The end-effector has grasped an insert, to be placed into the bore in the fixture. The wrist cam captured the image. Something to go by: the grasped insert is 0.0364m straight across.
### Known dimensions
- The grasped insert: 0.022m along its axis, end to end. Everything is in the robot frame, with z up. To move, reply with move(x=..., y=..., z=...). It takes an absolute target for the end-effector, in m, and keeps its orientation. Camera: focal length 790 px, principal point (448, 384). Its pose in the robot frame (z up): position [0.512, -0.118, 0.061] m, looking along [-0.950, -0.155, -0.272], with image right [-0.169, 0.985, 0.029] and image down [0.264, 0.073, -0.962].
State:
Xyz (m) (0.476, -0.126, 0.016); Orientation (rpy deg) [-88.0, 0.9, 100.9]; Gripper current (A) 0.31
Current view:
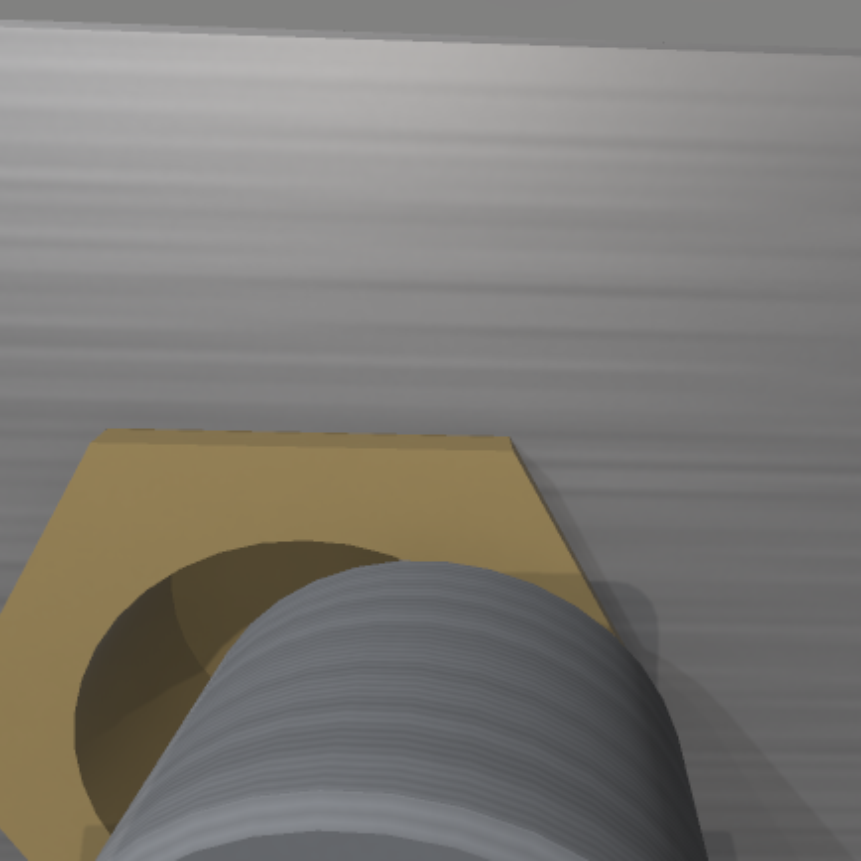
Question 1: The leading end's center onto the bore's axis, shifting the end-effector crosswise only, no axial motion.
move(x=0.478, y=-0.136, z=0.015)
